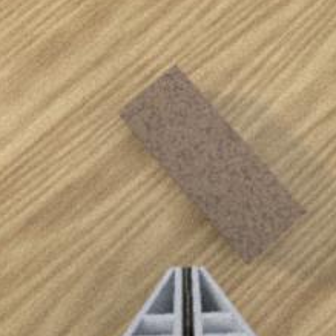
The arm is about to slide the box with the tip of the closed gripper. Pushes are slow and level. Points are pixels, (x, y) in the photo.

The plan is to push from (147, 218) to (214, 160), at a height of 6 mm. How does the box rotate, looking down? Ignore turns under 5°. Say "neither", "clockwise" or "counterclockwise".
neither
